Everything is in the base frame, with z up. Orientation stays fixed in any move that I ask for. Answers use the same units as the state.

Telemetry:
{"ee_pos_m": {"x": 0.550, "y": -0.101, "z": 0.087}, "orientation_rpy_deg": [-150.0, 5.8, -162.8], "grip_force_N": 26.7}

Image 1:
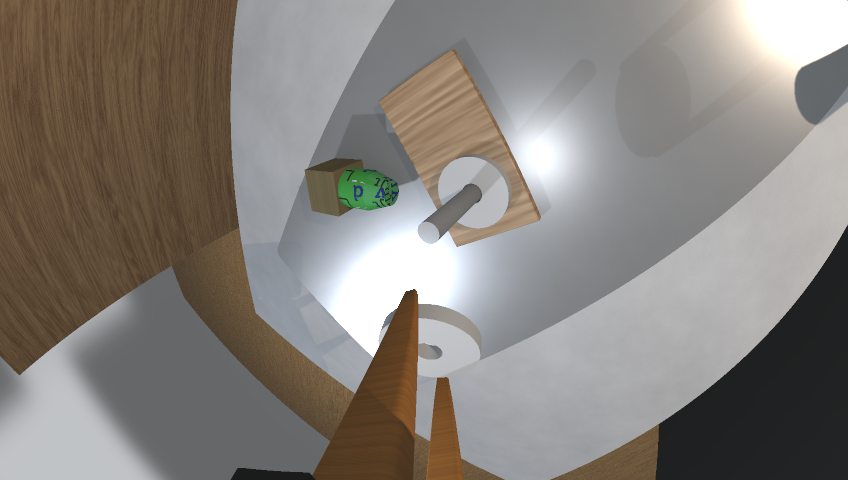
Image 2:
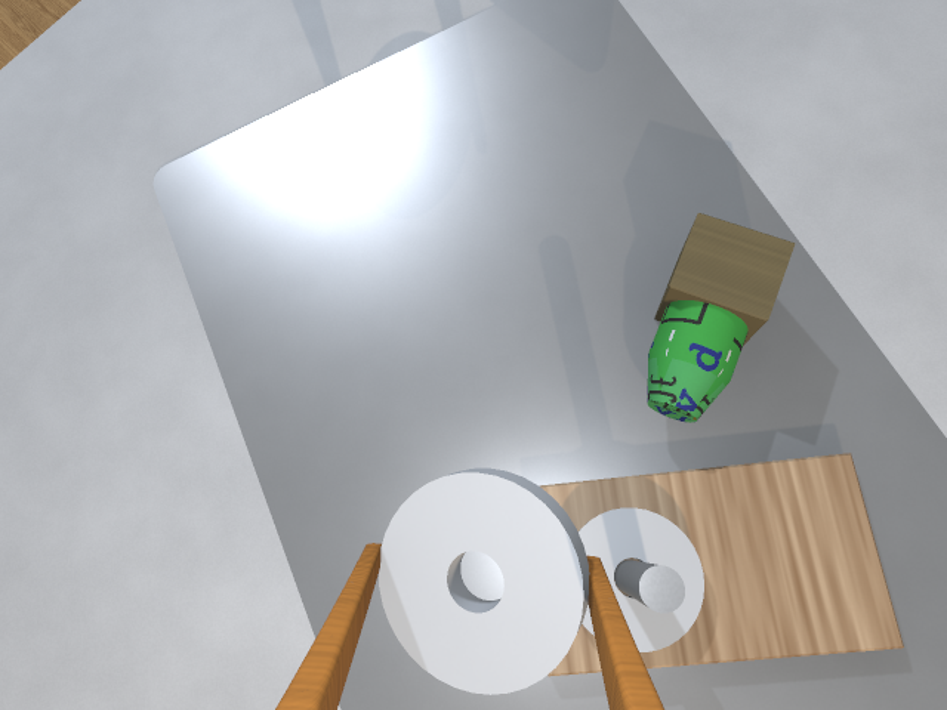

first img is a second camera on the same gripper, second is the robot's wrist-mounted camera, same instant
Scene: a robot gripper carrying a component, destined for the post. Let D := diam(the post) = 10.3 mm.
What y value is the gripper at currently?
-0.101 m

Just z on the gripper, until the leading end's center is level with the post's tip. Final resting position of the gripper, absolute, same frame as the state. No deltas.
{"x": 0.550, "y": -0.101, "z": 0.066}

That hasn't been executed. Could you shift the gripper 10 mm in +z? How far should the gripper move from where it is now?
{"x": 0.000, "y": 0.000, "z": 0.010}
